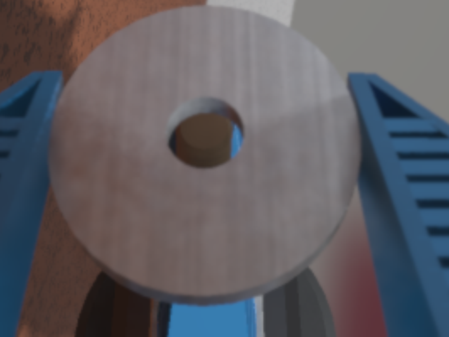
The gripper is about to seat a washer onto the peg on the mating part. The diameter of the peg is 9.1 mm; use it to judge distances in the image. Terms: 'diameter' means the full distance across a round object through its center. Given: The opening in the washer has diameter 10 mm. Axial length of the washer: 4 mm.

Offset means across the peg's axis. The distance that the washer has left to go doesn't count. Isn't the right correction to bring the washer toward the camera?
No

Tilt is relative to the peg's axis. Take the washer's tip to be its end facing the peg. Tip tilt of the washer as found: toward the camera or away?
As found, the tip is tilted 4.2° away from the camera.

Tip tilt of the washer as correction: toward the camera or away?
As correction, the tip should be tilted 4.2° toward the camera.

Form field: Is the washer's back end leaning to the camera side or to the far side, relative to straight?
The back end leans 4.2° to the camera side.
